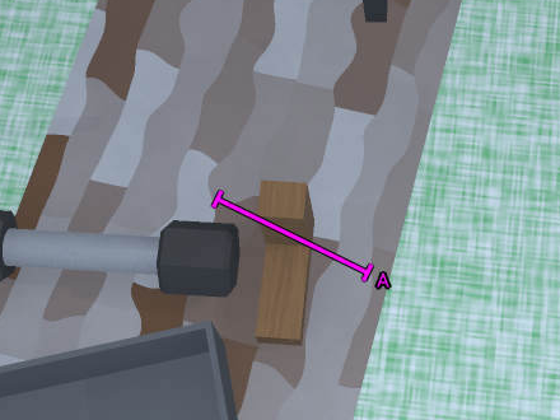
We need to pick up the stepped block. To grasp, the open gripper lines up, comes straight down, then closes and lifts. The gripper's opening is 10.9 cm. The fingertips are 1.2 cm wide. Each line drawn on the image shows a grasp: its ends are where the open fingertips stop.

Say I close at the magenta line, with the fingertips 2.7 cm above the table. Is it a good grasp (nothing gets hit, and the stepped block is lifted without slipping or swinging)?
Yes.
